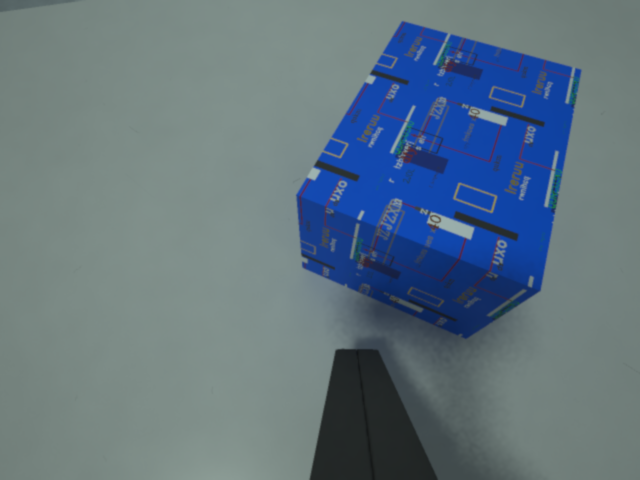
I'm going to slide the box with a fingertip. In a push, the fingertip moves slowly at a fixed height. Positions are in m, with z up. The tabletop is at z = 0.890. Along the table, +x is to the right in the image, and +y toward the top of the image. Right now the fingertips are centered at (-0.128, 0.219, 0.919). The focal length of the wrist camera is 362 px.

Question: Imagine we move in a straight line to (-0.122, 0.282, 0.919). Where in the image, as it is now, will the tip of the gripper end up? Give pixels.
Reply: (363, 201)

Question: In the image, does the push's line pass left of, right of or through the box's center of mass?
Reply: Left of it

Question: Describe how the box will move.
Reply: It slides, and turns clockwise by about 15° (seen from above).
